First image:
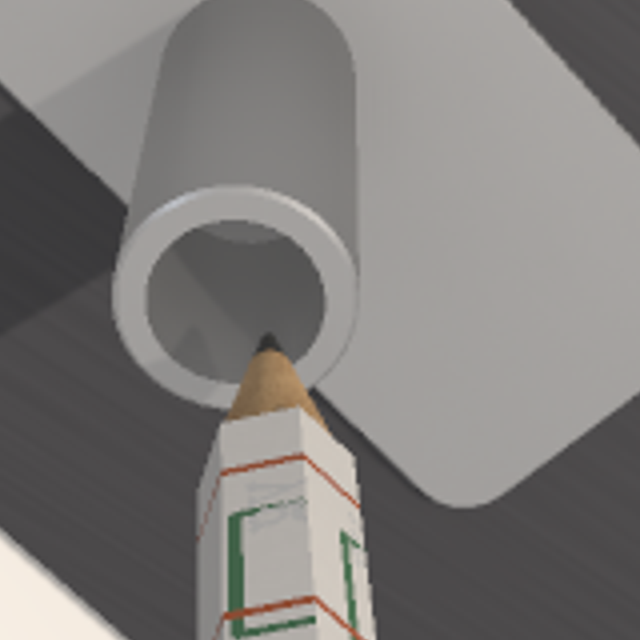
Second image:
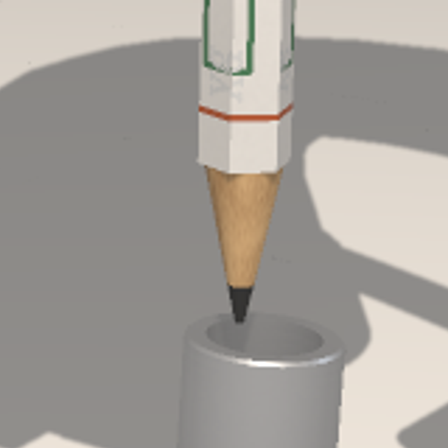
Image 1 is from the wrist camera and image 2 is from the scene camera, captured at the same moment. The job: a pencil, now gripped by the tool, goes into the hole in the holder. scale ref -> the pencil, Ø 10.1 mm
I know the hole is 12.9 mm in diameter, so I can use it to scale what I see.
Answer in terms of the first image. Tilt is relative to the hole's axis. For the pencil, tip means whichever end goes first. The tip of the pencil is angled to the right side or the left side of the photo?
It is angled to the left side.
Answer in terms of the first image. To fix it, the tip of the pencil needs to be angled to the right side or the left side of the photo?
It needs to be angled to the right side.
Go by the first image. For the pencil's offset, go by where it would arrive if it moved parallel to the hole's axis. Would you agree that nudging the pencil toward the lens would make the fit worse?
No
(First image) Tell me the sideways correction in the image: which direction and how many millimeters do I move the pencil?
Left, 3 mm
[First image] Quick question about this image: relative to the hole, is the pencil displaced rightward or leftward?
It's displaced rightward.
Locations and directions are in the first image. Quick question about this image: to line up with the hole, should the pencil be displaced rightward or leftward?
It should be displaced leftward.
